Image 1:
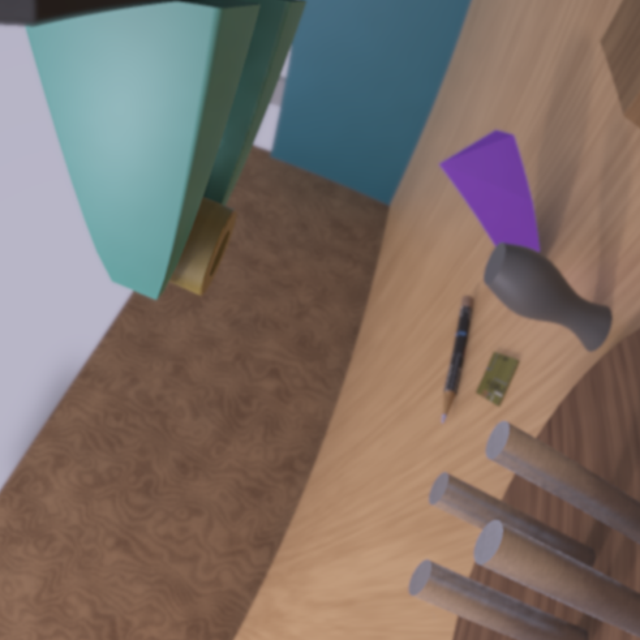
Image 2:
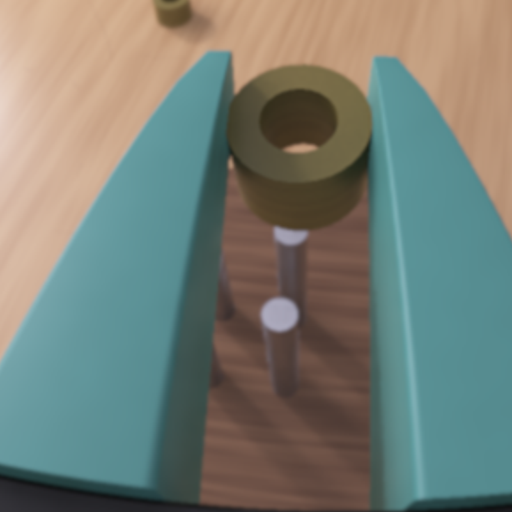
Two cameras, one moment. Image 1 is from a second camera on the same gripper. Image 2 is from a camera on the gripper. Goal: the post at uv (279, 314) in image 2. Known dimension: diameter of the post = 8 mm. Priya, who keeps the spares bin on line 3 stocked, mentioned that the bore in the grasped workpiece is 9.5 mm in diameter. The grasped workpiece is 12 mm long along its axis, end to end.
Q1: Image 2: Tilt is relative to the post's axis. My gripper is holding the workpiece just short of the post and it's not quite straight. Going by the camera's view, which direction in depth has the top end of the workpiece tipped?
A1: Toward the camera

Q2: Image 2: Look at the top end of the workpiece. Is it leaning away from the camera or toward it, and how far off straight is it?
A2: Toward the camera, 2.6 degrees

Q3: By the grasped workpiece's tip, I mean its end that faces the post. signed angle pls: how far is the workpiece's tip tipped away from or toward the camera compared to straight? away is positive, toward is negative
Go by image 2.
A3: +2.6°

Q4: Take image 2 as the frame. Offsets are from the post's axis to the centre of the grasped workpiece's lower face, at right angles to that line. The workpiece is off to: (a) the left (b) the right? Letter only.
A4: b

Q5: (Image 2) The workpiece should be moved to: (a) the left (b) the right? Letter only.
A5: a

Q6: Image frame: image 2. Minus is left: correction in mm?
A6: -4.7 mm

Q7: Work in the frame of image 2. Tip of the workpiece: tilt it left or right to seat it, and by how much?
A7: Left by 2.1°

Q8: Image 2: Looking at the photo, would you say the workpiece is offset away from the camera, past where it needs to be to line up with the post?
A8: No

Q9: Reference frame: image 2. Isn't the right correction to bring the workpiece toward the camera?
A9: No
